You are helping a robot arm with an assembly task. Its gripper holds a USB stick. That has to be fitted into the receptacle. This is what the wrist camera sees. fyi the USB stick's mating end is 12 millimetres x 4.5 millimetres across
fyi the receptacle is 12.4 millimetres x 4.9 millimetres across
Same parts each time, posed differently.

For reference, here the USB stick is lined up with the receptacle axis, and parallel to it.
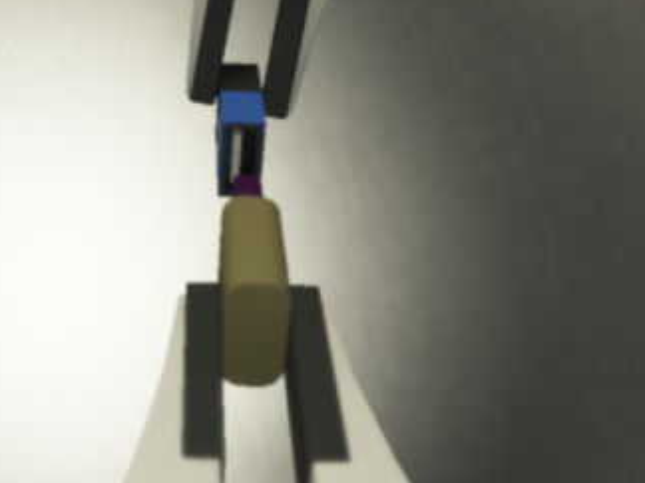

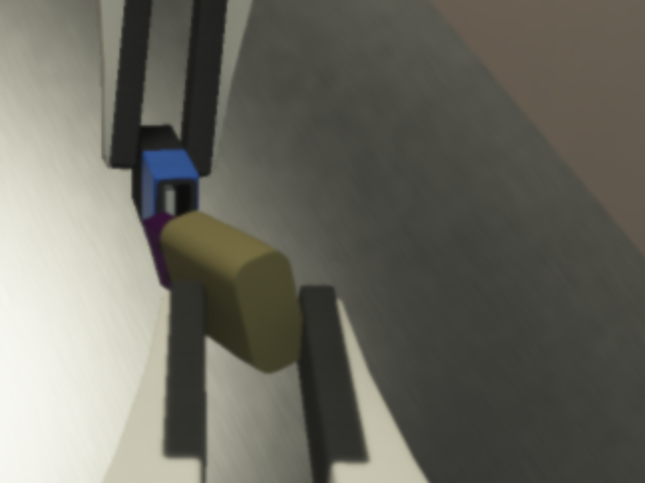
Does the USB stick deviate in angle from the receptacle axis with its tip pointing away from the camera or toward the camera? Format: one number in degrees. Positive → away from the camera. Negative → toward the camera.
3
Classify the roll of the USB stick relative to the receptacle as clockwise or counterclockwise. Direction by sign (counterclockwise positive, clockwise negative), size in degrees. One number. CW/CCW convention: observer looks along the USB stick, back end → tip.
14
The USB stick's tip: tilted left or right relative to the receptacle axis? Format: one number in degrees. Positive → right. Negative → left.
-17
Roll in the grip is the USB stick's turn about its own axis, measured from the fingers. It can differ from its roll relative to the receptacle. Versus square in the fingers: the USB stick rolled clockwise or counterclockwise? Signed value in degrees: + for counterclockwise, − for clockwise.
18
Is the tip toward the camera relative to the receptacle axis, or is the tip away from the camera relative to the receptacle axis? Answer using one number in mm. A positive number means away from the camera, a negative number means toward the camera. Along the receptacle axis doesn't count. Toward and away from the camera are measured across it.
0.1
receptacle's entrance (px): [176, 218]
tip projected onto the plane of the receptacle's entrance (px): [154, 227]
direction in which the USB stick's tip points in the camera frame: [-0.46, -0.29, 0.84]
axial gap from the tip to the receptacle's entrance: 8.6 mm

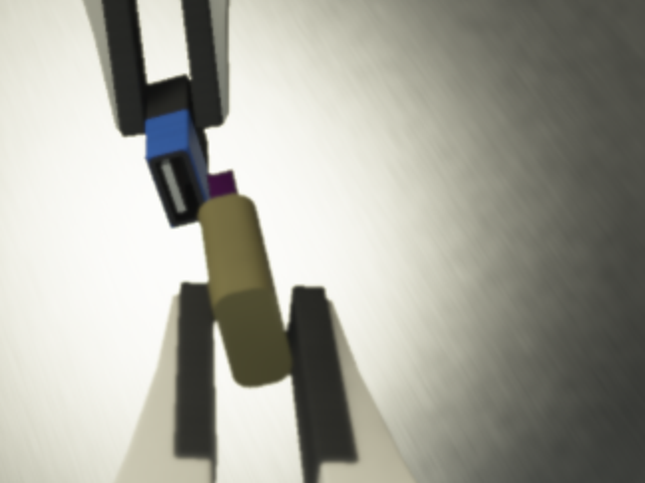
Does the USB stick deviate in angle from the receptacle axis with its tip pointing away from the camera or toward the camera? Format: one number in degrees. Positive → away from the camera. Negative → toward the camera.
1
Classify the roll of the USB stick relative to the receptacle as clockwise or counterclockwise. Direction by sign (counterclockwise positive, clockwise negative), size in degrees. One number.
-3
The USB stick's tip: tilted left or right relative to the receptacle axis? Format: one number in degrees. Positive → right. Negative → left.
-3
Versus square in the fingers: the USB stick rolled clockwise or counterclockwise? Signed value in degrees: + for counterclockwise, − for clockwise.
15
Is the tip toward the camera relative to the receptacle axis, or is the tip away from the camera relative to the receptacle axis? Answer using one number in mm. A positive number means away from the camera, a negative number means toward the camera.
-2.3
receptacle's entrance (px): [179, 189]
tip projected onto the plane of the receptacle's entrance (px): [225, 176]
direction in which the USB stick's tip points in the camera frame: [-0.09, -0.60, 0.80]
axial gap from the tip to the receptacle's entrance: 8.1 mm

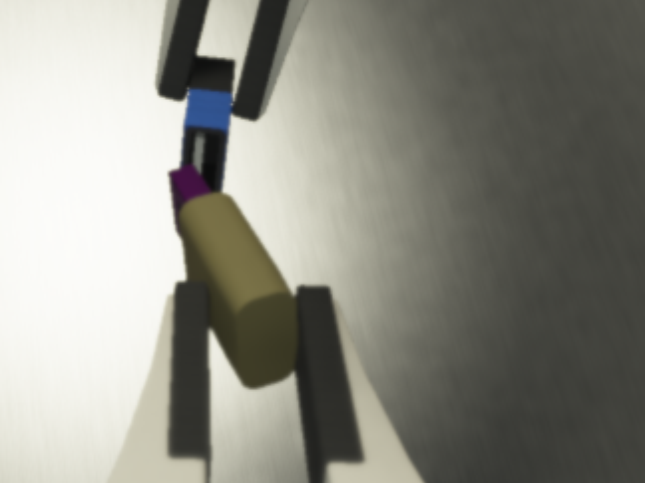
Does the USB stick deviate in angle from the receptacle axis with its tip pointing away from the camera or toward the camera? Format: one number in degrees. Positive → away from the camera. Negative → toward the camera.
-1
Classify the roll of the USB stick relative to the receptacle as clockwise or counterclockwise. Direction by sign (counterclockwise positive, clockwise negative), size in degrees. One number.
10
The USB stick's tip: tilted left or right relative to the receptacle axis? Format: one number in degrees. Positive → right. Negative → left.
-23
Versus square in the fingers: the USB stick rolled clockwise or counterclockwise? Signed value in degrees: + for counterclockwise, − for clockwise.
7
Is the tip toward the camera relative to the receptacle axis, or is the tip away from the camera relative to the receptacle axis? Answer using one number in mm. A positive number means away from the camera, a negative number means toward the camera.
-0.9
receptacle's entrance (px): [202, 165]
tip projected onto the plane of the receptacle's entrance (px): [189, 159]
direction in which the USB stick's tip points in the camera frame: [-0.34, -0.62, 0.71]
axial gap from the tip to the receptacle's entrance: 12.5 mm

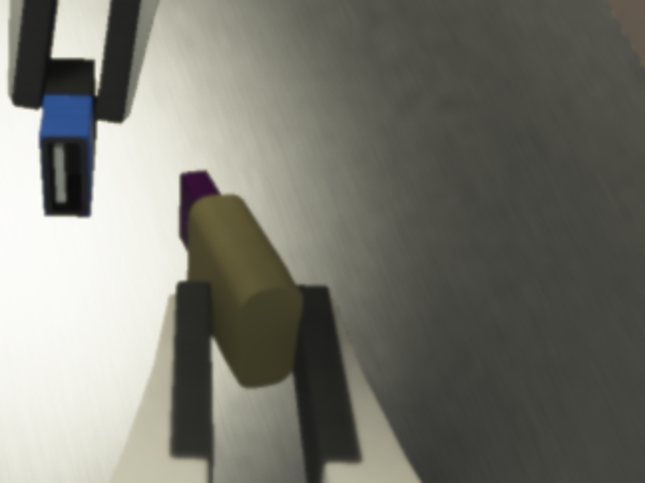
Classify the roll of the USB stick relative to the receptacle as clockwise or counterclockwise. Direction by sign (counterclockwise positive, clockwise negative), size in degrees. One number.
0
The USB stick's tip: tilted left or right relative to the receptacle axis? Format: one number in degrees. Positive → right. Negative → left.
-14
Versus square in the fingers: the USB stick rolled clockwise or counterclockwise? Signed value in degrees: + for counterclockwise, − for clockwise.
0
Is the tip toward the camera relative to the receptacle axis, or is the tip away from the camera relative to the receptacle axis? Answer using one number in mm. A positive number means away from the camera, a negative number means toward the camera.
3.7
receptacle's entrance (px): [65, 177]
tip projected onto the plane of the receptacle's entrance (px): [191, 200]
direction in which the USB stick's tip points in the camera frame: [-0.31, -0.59, 0.75]
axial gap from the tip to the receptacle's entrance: 0.7 mm

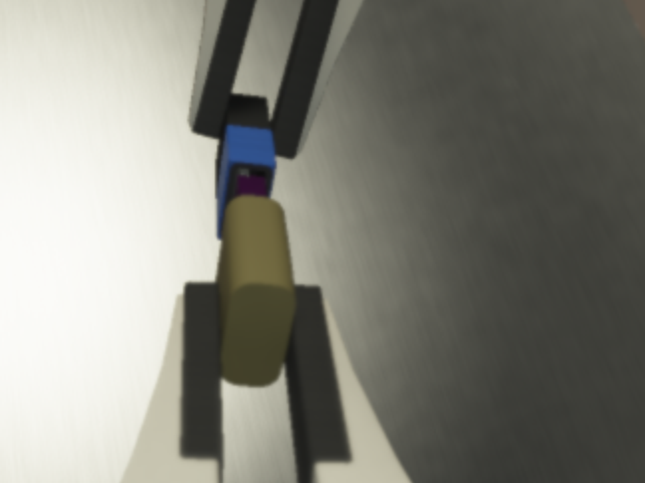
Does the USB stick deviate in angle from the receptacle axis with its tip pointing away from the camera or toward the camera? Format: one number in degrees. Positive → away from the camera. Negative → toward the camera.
0
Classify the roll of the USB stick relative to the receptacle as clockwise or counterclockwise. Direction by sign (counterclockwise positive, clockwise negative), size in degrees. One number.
0
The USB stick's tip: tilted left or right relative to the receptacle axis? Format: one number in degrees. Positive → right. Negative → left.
0
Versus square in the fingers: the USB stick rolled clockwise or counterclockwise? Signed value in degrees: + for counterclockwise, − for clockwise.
-5
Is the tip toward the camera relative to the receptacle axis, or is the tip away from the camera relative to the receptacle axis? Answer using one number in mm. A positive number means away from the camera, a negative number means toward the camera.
-0.1
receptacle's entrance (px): [246, 203]
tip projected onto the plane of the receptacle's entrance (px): [245, 202]
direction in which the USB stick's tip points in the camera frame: [-0.02, -0.56, 0.83]
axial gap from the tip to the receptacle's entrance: 1.8 mm

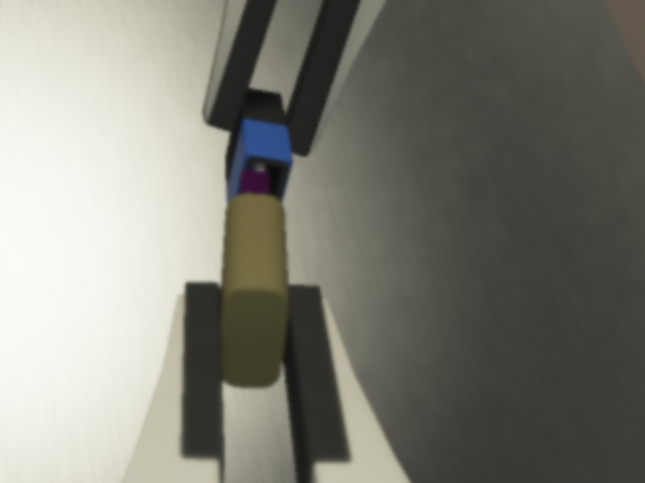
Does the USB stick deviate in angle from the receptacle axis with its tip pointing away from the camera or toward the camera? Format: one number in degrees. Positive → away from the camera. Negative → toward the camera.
-2
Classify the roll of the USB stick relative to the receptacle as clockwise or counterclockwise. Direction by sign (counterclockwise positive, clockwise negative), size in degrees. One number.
8
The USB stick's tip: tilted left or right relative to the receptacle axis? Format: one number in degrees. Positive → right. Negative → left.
3
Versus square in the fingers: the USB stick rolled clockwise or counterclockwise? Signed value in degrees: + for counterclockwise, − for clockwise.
0
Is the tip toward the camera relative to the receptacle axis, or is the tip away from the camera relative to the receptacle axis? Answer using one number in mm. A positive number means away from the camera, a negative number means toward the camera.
-0.7
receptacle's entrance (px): [259, 197]
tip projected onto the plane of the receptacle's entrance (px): [251, 195]
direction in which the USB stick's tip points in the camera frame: [0.03, -0.60, 0.80]
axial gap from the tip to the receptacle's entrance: 2.4 mm

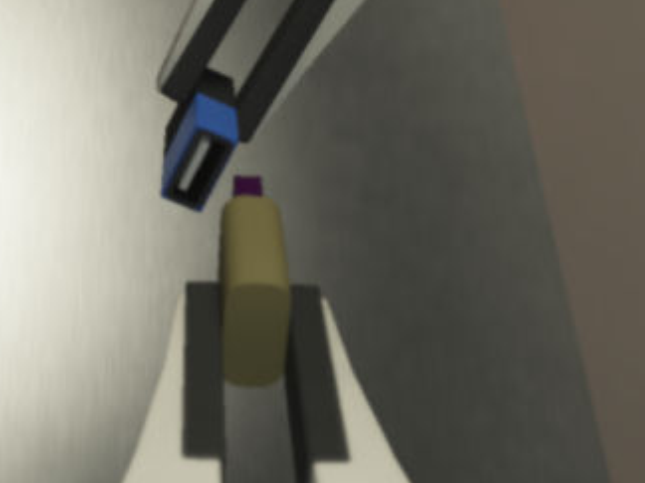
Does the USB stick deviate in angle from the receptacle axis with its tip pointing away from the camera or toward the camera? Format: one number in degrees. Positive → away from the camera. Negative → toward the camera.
0
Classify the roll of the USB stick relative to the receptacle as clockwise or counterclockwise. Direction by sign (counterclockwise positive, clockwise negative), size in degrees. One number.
23
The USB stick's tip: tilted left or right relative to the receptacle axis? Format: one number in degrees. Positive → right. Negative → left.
0
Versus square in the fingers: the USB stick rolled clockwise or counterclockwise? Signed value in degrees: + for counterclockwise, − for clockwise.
0
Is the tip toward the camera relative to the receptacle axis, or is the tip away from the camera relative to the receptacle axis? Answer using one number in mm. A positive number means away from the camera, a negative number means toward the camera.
2.3
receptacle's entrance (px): [198, 170]
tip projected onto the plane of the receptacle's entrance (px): [242, 180]
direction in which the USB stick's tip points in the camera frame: [-0.02, -0.56, 0.83]
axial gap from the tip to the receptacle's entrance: 9.8 mm
